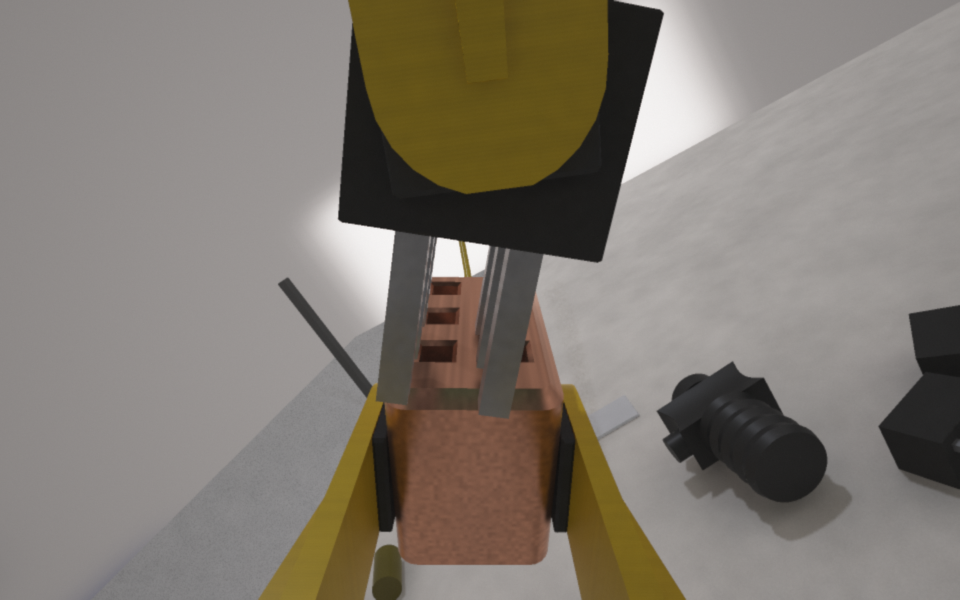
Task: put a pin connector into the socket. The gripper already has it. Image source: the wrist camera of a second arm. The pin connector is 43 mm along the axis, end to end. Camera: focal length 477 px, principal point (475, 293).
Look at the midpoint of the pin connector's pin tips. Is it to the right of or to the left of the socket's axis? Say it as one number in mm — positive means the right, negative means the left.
-4.3
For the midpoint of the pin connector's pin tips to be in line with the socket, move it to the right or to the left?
Right
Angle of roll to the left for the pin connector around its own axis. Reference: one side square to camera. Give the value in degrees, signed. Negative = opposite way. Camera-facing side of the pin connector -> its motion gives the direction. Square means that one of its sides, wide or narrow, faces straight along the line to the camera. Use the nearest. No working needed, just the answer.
-2
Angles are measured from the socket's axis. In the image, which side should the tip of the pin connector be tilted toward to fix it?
Right
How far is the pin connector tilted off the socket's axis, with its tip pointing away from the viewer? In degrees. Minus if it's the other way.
-7
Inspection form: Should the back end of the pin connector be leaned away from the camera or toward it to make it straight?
The back end should be leaned 7° toward the camera.
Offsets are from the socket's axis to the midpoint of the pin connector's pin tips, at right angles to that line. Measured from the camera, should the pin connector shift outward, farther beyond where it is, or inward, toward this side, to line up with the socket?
Outward
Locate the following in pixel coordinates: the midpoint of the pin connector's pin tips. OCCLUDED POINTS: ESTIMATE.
(447, 358)
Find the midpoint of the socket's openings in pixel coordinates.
(474, 315)
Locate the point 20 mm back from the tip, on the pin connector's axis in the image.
(469, 221)
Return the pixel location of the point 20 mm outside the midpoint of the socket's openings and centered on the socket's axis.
(474, 208)
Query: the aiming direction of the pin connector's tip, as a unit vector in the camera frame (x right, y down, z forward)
[-0.16, 0.94, 0.30]
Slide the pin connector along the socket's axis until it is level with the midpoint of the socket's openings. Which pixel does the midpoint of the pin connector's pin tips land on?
(447, 376)
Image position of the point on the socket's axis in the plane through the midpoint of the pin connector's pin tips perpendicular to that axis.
(474, 300)
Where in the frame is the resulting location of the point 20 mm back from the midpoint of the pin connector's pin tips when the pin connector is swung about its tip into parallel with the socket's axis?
(444, 223)
